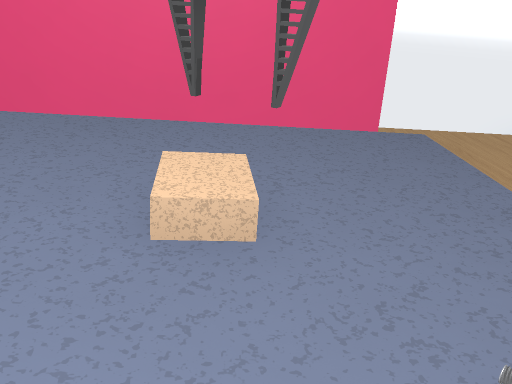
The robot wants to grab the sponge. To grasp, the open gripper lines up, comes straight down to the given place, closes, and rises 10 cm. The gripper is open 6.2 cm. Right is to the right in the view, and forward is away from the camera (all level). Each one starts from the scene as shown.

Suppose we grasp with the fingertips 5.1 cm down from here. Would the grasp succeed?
No.

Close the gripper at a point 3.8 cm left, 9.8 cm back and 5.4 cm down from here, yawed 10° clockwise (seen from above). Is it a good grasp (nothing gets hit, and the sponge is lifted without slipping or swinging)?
No.

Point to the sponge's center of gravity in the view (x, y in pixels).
(204, 191)
